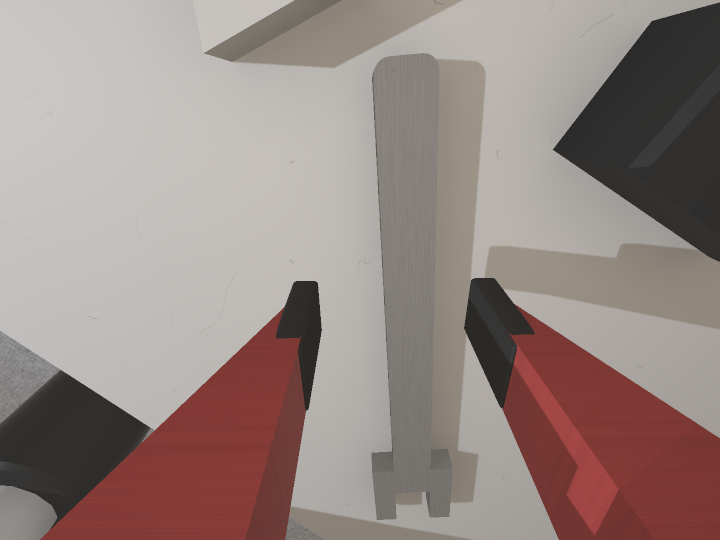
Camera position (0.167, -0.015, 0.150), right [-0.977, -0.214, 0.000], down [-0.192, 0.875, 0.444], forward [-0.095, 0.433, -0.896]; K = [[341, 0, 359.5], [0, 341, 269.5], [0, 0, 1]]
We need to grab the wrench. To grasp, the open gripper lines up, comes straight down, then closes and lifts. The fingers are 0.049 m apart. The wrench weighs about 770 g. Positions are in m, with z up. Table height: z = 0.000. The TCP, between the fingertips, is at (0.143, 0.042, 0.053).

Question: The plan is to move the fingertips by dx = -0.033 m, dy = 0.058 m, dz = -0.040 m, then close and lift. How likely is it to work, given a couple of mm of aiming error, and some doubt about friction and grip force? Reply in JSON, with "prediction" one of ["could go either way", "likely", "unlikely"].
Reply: {"prediction": "could go either way"}

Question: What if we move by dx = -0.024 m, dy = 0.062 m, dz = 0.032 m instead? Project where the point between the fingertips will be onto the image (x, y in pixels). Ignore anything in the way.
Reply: (423, 521)

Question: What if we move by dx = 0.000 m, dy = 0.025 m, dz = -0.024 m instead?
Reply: (373, 325)

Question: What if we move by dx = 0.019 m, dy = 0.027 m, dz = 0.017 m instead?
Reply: (319, 395)

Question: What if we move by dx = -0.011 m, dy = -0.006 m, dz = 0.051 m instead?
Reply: (480, 431)

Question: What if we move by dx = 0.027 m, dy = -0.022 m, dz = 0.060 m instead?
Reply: (283, 373)
